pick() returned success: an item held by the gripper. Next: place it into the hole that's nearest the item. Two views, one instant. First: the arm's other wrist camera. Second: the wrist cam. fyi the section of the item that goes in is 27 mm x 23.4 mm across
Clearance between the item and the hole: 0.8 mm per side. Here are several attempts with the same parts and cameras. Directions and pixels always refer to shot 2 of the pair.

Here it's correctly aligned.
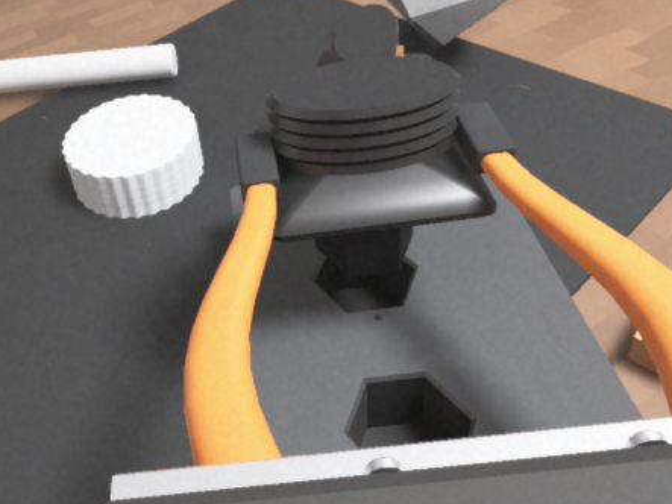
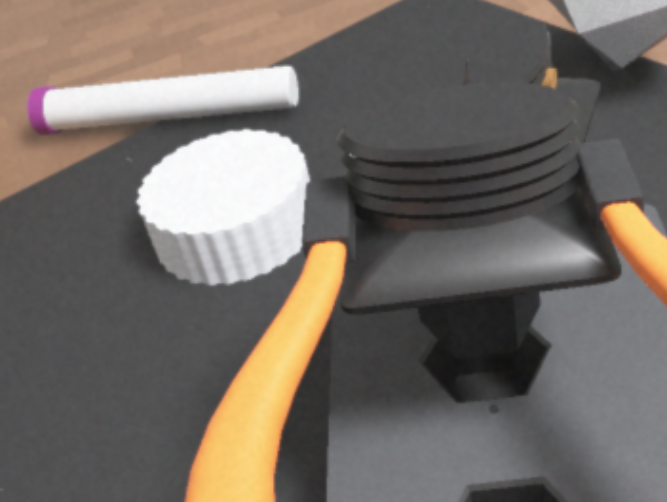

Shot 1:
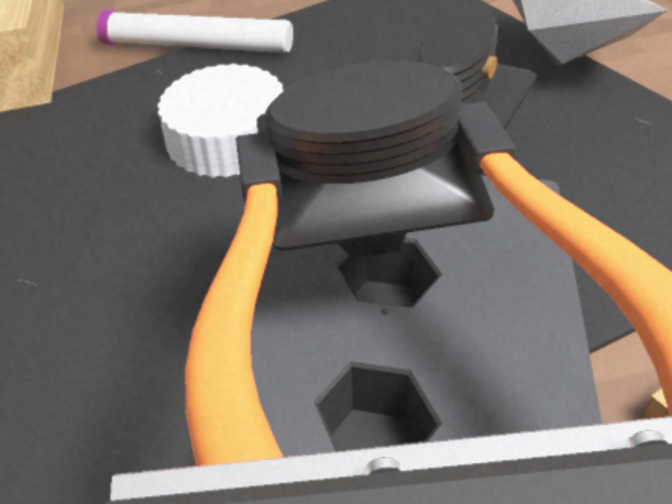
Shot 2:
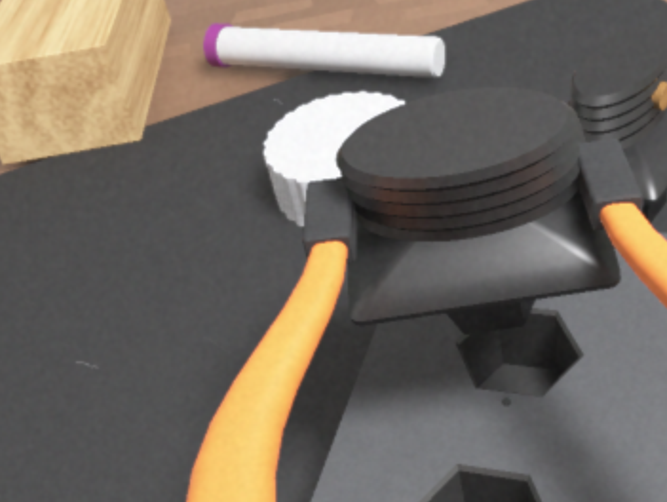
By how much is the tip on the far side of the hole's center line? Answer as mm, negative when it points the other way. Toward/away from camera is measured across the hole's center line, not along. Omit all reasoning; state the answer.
2.7
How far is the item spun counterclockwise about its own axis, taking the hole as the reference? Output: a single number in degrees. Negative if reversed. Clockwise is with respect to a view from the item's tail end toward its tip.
16
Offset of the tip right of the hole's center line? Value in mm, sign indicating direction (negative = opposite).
-5.4
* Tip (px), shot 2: (488, 288)
